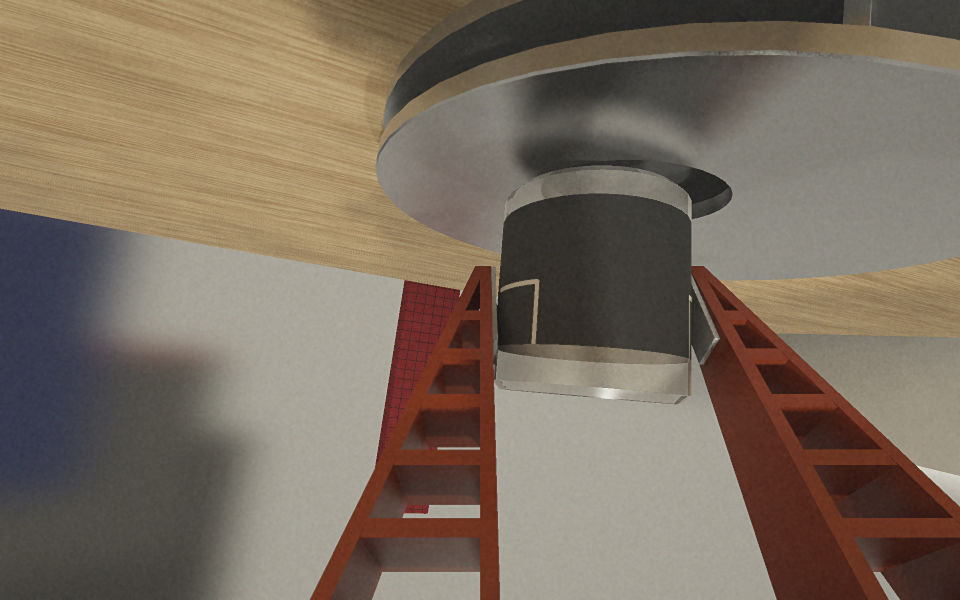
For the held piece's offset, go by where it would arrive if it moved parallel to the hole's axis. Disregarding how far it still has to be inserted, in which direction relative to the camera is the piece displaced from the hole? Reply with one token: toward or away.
toward
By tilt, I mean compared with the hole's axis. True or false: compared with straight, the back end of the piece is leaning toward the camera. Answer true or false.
true
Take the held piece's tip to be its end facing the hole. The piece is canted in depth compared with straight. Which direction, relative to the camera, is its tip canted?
Away from the camera
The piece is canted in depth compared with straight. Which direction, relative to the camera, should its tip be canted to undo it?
Toward the camera
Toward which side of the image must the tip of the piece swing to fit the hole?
Right
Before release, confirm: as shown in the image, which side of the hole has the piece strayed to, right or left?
Left
